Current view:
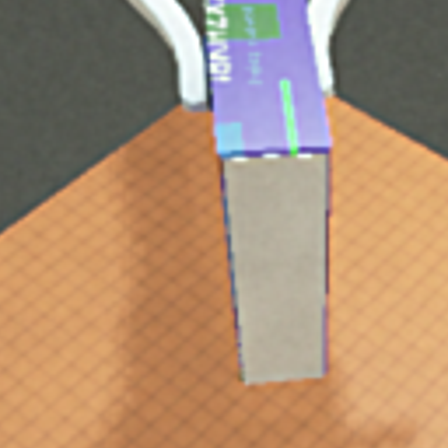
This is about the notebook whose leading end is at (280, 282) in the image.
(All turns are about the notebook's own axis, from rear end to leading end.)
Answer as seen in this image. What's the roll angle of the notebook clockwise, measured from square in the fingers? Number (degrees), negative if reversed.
4
